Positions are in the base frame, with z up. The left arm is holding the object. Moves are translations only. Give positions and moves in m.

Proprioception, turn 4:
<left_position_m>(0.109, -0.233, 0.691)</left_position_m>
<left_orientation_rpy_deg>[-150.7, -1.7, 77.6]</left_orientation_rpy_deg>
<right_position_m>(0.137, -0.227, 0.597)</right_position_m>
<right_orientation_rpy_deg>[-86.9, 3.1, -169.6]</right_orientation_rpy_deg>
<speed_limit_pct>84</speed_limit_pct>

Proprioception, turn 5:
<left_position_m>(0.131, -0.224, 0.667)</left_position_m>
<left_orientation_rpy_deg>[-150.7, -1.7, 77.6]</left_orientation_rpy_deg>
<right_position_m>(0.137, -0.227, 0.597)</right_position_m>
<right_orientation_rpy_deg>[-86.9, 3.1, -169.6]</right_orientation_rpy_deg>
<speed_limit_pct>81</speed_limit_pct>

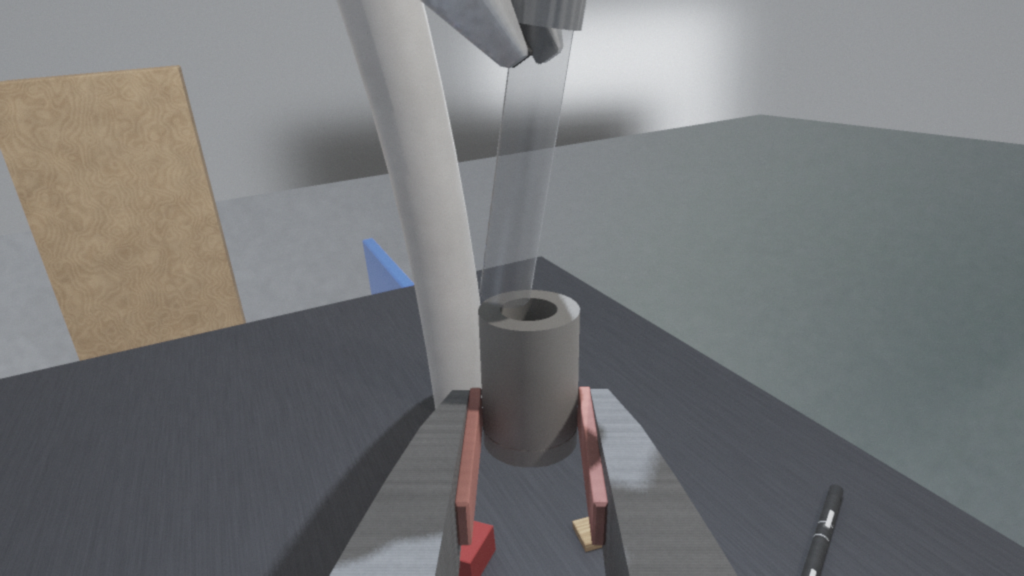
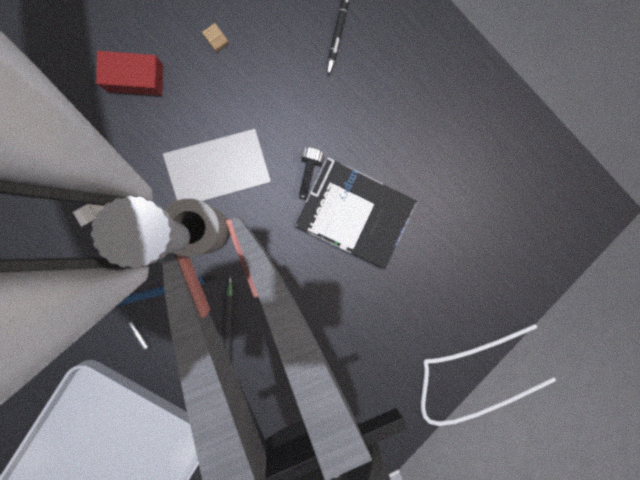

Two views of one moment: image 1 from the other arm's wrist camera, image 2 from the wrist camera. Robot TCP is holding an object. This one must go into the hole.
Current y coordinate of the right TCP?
-0.227 m
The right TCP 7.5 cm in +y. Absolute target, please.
(0.137, -0.152, 0.597)
